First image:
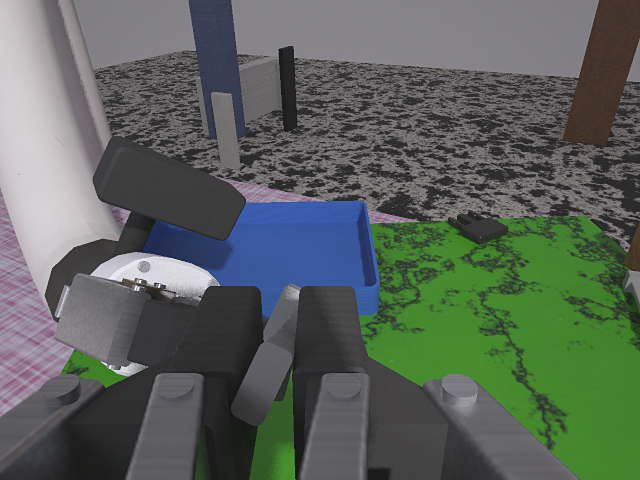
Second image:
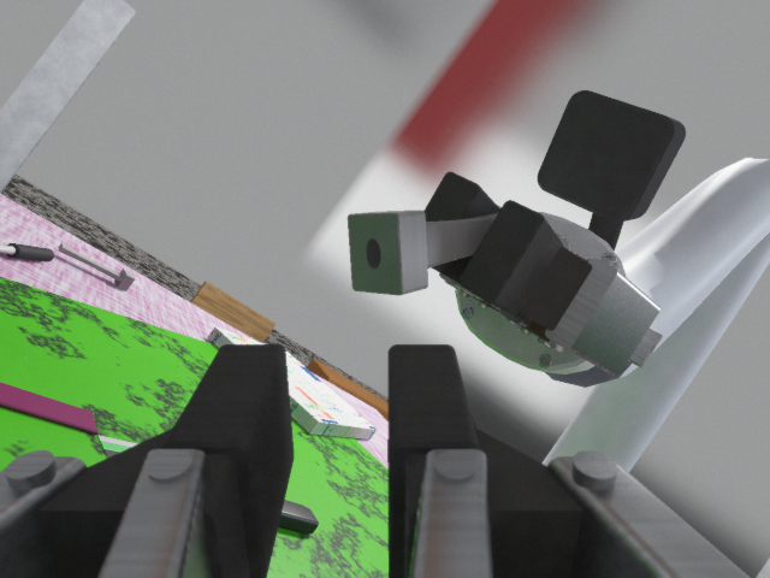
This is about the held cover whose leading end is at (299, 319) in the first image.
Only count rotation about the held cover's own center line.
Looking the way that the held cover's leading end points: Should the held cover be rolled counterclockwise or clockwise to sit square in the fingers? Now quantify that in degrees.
26° counterclockwise

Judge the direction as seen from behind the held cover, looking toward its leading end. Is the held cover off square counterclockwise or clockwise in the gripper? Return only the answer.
Clockwise
